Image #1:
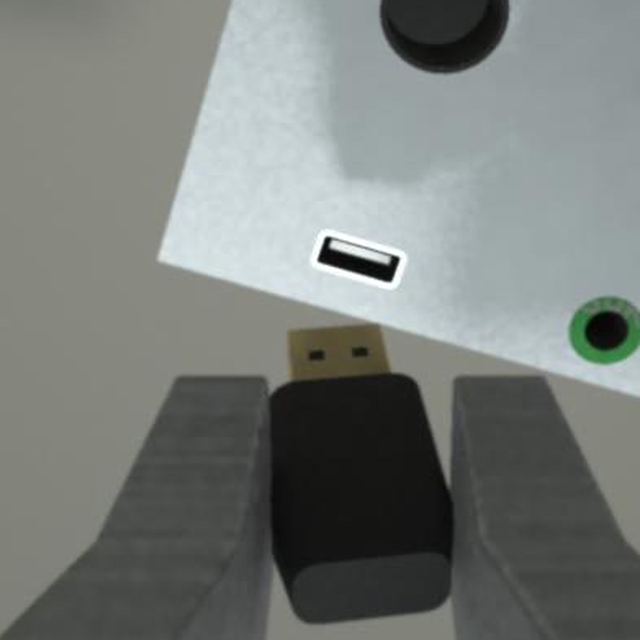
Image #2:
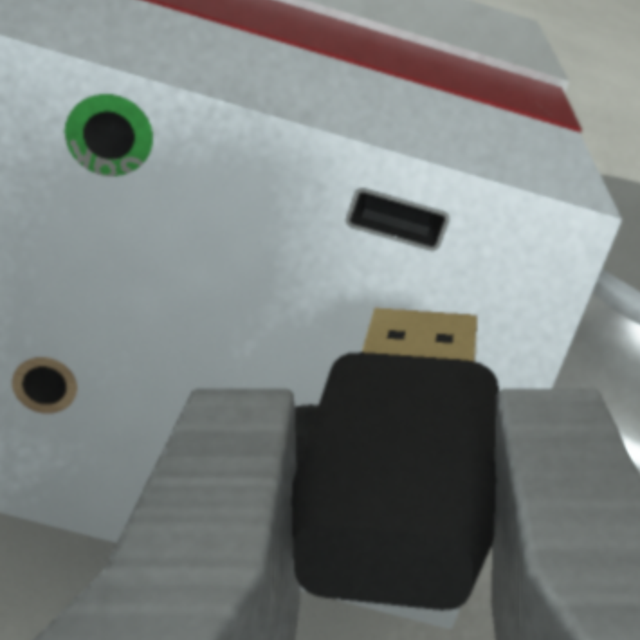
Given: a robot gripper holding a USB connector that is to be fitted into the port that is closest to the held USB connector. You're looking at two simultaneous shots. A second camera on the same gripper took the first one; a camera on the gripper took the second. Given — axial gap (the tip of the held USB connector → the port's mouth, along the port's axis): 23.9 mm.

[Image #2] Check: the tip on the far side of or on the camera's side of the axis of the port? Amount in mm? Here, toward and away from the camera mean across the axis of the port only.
Far side, 1 mm
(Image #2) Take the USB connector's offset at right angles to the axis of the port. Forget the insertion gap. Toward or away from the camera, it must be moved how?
Toward the camera
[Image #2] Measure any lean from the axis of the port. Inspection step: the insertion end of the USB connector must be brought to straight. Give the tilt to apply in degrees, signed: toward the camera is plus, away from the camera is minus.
2.9°
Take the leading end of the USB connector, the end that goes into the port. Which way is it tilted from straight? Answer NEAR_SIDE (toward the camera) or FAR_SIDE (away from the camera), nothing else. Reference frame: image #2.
FAR_SIDE
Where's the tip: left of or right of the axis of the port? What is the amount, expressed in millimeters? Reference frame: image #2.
Right, 3 mm
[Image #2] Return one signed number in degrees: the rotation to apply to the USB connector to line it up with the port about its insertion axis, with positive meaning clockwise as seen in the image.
17.6
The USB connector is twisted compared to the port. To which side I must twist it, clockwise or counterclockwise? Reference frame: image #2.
Clockwise
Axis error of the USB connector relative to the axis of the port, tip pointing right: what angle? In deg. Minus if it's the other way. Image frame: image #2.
7.0
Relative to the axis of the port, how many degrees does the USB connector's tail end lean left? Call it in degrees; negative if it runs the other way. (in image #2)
7.0
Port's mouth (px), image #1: (358, 259)
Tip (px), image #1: (333, 340)
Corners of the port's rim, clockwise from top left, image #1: (324, 233), (402, 256), (392, 285), (314, 262)
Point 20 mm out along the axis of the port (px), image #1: (359, 332)
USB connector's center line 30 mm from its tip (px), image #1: (364, 536)
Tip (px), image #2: (425, 327)
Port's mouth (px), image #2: (397, 219)
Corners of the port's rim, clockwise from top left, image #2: (359, 190), (446, 215), (435, 248), (348, 223)
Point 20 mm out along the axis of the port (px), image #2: (397, 298)
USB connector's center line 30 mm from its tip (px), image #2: (391, 516)
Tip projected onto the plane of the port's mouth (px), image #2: (420, 228)
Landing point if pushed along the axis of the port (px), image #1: (337, 251)
